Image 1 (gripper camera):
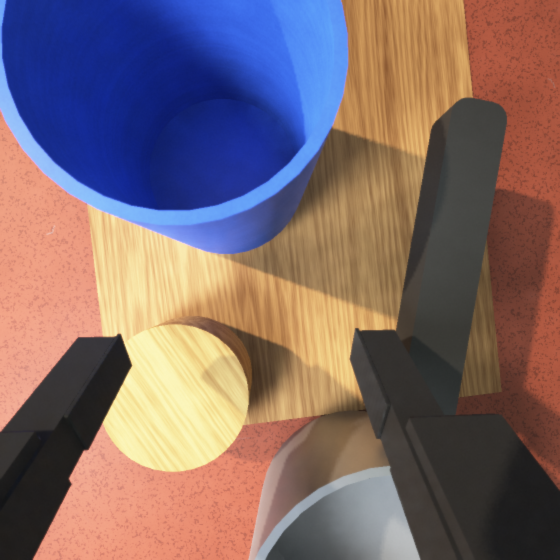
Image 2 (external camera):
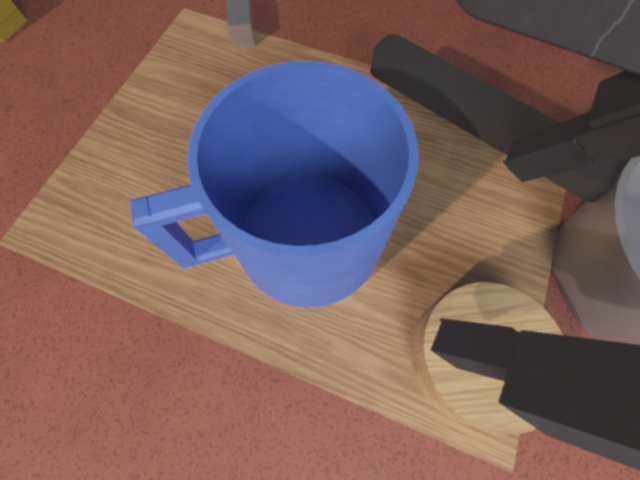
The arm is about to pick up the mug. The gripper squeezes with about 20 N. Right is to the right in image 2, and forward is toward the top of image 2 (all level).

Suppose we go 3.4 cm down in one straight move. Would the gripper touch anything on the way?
Yes.
